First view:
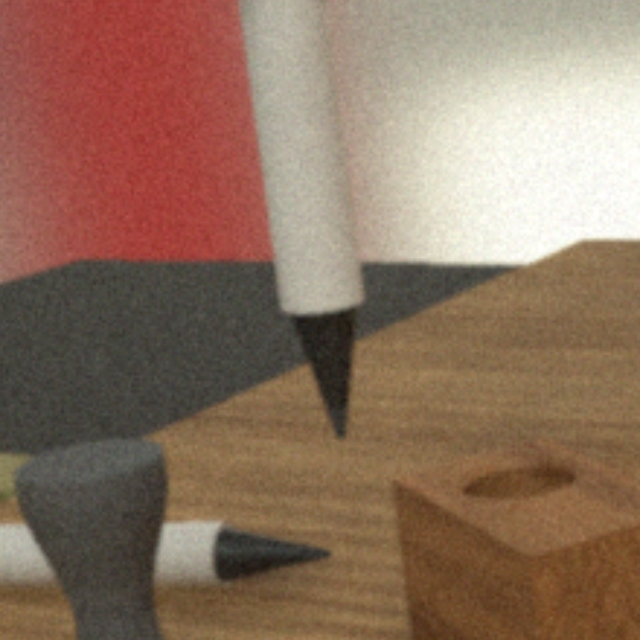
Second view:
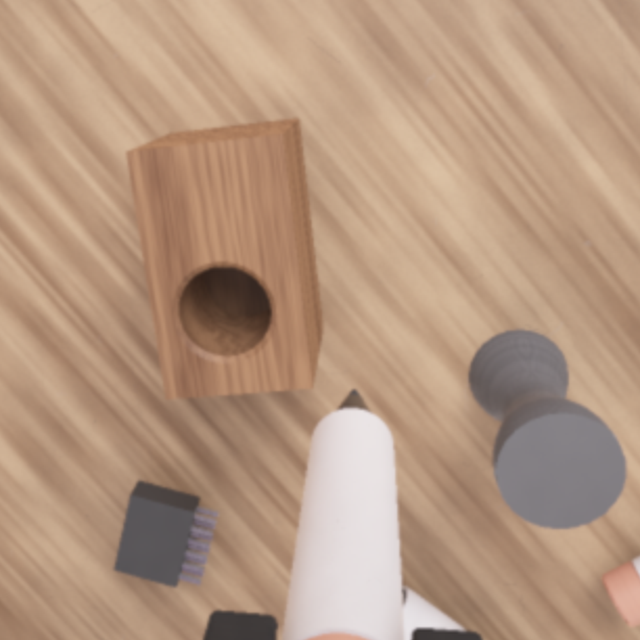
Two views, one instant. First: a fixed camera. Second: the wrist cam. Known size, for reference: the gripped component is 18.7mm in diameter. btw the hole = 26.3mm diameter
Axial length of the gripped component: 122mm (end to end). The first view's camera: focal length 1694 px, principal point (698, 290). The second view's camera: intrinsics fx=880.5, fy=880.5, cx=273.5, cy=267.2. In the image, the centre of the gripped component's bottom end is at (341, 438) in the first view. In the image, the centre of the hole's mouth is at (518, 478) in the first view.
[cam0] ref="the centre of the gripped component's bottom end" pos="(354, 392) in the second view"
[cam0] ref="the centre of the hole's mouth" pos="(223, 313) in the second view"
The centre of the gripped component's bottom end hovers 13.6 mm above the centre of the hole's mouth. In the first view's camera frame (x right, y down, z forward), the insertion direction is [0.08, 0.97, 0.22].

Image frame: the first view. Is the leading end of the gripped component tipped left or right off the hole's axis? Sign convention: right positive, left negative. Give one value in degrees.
0
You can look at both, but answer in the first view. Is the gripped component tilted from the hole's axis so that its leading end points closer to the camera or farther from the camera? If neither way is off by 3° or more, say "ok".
ok
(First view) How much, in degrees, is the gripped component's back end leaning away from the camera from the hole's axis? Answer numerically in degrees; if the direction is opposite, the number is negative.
0
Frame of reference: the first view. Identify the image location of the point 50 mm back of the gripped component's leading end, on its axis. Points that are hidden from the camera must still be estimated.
(313, 229)
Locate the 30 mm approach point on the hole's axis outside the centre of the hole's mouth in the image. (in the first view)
(505, 355)
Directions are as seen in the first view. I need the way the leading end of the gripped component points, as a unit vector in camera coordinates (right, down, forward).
[0.08, 0.97, 0.22]
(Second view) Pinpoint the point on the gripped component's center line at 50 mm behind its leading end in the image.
(350, 483)
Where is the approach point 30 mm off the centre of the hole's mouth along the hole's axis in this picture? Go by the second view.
(203, 349)
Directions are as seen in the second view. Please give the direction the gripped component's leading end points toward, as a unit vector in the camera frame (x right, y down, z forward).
[0.11, -0.24, 0.96]
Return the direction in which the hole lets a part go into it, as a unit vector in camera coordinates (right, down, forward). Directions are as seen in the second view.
[0.11, -0.24, 0.96]
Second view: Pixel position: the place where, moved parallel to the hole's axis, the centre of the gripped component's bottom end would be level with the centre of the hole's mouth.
(355, 374)
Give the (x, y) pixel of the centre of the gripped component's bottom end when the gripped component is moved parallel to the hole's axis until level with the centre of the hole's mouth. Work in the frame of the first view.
(348, 493)
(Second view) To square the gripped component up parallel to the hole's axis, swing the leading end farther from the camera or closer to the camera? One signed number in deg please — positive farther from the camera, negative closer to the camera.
0
